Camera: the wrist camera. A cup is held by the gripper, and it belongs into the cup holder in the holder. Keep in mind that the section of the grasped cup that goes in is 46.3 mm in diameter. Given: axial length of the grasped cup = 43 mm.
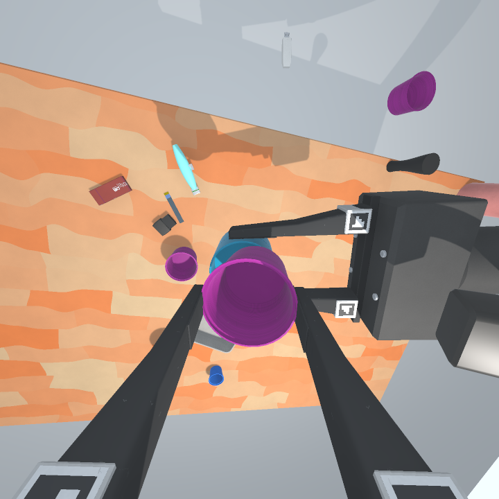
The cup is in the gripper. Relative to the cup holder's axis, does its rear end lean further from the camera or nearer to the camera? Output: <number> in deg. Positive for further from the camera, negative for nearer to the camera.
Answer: -5.5

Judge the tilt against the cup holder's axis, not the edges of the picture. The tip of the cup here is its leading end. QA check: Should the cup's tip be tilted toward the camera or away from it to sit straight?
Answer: The tip should be tilted 5.5° toward the camera.

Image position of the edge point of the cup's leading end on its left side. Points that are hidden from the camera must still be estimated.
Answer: [224, 273]

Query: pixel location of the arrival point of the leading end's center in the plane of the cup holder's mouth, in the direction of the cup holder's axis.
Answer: [255, 272]

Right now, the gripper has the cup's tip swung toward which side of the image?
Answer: Right

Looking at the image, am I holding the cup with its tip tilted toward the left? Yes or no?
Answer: No

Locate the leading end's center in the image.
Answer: [255, 275]

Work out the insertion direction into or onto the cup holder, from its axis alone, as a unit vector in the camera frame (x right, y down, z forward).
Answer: [0.01, -0.35, 0.94]

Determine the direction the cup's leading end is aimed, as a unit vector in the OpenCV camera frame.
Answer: [0.12, -0.26, 0.96]

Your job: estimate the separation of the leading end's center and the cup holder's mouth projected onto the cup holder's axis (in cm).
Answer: 0.56 cm

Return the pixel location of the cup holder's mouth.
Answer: [242, 273]
